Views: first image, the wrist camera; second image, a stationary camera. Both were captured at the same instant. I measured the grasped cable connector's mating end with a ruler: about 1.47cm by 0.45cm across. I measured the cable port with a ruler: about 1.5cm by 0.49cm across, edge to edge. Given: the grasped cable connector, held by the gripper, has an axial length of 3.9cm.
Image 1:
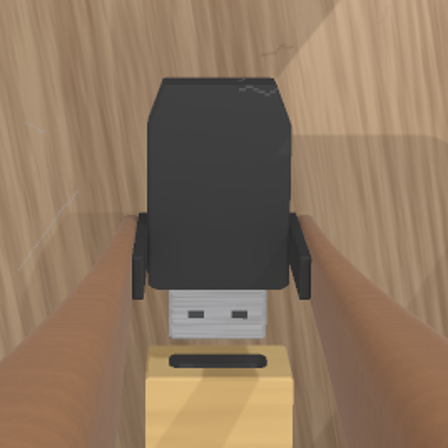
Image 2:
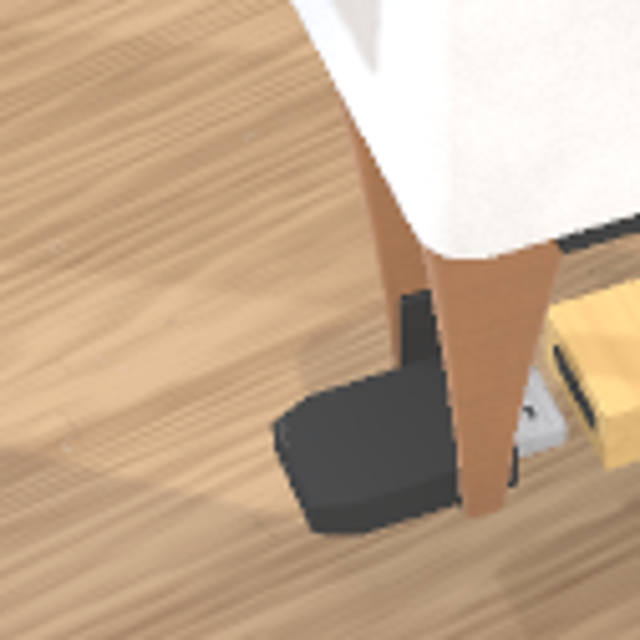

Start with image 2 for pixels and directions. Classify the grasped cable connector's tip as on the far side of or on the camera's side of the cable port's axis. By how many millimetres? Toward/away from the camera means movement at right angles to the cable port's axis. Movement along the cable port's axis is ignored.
0 mm
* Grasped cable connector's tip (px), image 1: x=217, y=333
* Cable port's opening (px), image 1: x=218, y=360
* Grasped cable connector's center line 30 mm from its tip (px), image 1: x=218, y=142
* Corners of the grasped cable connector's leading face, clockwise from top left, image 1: x=169, y=327, x=264, y=327, x=266, y=339, x=168, y=339
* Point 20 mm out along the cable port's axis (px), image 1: x=218, y=236
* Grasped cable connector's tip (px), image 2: x=547, y=398
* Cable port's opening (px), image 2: x=575, y=388
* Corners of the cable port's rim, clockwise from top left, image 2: x=554, y=340, x=596, y=415, x=596, y=438, x=554, y=362
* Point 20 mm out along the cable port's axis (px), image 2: x=447, y=428
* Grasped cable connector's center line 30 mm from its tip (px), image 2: x=352, y=458
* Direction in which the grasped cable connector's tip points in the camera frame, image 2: [0.94, -0.23, 0.25]
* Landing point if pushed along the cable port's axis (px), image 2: x=575, y=389
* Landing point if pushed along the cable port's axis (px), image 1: x=217, y=361
